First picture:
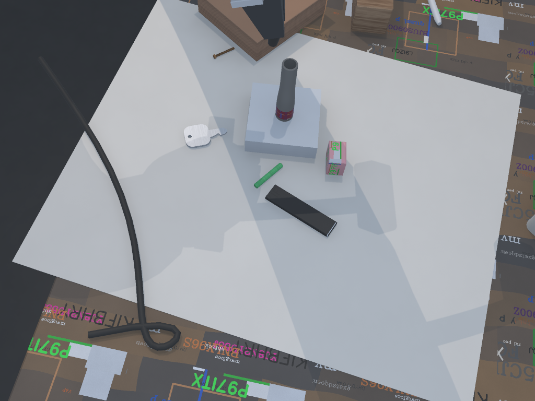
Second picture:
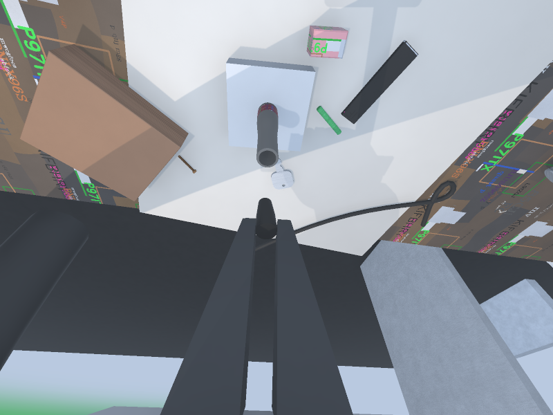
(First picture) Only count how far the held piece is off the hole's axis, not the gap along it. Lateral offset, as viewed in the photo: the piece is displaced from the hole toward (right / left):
Left
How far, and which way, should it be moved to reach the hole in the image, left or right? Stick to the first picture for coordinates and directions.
17.6 mm right
